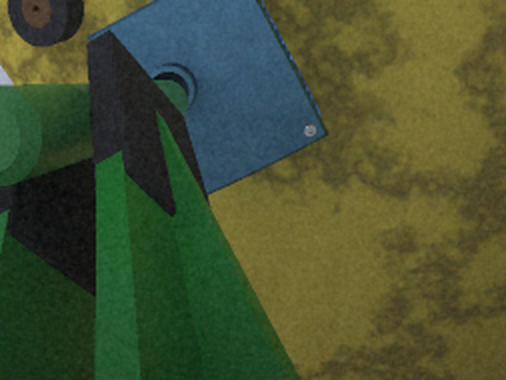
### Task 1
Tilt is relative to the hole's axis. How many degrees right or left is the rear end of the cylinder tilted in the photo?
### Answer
5.3° left.

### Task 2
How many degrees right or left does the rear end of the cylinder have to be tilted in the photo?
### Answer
5.3° right.

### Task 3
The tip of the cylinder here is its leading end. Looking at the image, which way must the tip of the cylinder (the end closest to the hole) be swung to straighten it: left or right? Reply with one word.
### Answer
left

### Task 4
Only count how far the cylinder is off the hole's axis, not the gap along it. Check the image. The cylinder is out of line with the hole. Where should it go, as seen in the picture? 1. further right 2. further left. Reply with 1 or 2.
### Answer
2

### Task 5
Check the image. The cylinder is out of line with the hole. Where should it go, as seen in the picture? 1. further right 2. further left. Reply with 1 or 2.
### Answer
2

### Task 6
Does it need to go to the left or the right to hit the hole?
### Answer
left

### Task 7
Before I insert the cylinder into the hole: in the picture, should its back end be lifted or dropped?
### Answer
Dropped

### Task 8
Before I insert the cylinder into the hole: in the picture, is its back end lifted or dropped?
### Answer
Lifted

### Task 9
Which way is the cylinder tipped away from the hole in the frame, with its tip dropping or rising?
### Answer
dropping

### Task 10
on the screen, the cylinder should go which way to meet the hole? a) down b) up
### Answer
a

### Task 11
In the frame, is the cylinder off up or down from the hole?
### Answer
up
